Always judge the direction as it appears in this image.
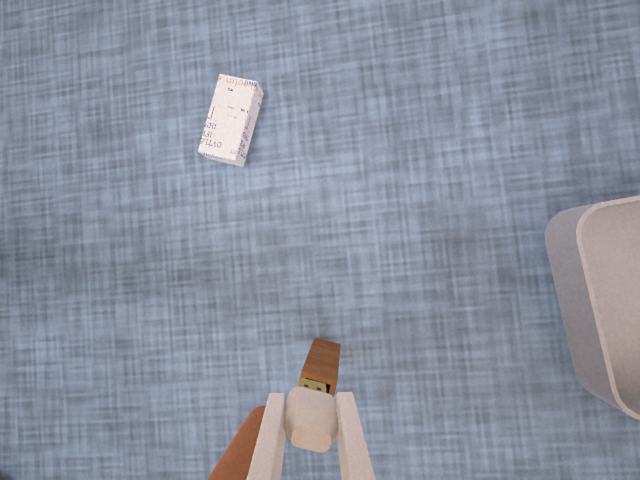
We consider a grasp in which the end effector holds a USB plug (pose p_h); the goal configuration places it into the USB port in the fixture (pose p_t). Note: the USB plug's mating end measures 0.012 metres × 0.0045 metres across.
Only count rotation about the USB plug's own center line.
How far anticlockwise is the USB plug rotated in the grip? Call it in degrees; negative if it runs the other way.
-15
